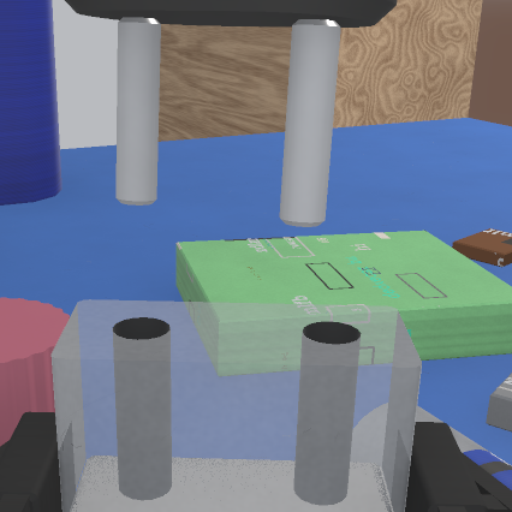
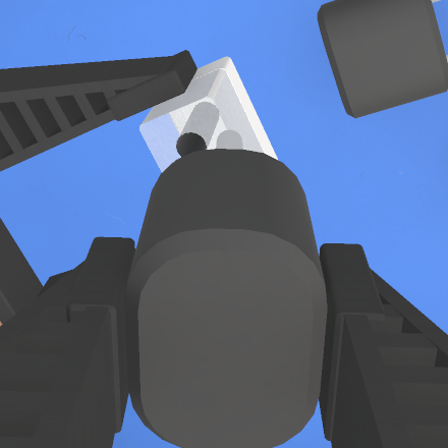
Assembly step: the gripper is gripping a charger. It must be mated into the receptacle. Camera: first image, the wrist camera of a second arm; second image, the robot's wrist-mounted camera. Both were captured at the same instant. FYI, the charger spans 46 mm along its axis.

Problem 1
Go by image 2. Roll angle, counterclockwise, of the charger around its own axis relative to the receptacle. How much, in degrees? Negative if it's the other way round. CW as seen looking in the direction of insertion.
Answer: -26.2

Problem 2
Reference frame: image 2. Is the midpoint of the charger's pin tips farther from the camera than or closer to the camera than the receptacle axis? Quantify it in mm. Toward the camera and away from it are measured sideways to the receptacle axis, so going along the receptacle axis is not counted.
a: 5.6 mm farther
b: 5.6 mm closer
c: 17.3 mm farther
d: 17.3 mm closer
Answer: b

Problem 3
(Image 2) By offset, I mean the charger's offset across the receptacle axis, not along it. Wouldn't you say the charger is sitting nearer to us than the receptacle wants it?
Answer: Yes

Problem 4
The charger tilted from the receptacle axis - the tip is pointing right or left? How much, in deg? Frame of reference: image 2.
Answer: left, 5.7°

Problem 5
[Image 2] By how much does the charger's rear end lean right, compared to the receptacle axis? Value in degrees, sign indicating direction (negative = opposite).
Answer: +5.7

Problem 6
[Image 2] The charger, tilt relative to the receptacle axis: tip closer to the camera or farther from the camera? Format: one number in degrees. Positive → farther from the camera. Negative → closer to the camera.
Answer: +2.7

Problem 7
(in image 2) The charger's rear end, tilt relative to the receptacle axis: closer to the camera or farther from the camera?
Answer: closer
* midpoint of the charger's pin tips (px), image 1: (215, 212)
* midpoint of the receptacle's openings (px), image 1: (236, 330)
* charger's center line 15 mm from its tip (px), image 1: (221, 58)
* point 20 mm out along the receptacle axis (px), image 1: (240, 127)
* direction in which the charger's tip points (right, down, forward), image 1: [-0.04, 0.96, 0.28]
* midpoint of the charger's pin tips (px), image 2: (228, 192)
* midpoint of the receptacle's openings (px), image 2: (212, 189)
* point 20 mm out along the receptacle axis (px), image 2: (196, 240)
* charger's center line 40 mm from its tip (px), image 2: (225, 326)
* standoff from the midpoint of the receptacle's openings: 10.5 mm
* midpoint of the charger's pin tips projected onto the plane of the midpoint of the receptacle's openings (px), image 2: (234, 168)
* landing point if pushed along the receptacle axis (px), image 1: (213, 308)

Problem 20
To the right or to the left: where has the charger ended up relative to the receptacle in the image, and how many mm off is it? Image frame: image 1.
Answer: To the left, 2.3 mm

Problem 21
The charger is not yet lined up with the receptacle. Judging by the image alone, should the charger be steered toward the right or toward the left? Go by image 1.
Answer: Toward the right
